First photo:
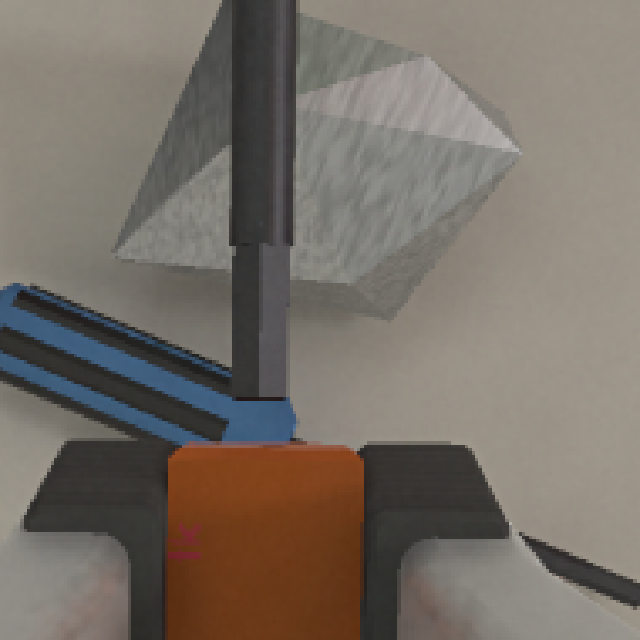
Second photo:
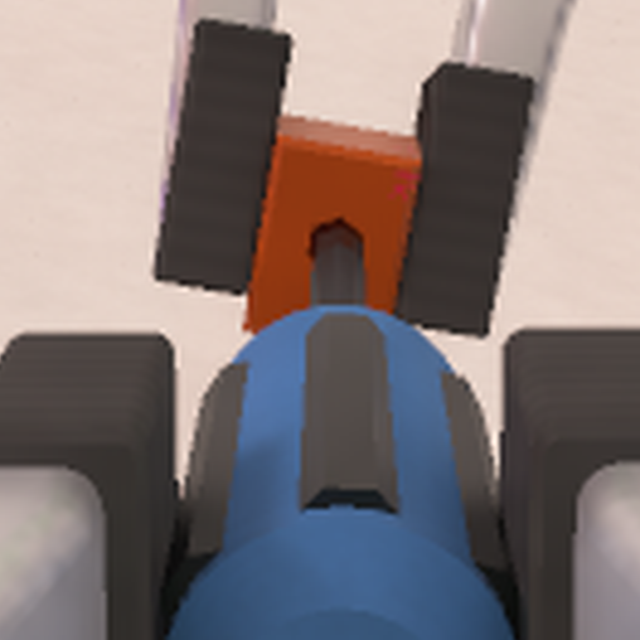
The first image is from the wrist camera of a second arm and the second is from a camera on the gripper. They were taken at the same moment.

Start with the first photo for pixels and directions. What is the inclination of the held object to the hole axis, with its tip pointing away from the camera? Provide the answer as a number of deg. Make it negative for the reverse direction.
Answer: 0.0

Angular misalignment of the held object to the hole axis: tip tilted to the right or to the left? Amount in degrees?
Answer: 0.0°

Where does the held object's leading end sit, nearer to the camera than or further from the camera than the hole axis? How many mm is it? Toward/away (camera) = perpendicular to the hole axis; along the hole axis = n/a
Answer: 0 mm

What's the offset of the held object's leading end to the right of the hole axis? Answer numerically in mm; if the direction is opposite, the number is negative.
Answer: 0

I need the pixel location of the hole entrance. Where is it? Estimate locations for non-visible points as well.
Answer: (261, 445)

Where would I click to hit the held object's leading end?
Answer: (259, 400)

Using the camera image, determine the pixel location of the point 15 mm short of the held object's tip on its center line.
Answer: (262, 166)

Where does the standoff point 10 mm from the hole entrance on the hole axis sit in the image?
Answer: (263, 291)

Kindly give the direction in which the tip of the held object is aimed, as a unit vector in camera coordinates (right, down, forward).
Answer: [-0.01, 0.99, 0.12]

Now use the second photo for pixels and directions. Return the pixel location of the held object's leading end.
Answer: (338, 251)

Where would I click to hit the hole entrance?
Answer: (335, 246)

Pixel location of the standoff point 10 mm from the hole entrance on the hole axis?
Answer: (335, 266)

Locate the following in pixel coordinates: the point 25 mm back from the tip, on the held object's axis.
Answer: (338, 307)

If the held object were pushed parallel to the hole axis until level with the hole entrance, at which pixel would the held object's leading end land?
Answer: (338, 246)

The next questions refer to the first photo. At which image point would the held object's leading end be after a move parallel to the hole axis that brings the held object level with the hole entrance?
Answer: (258, 445)
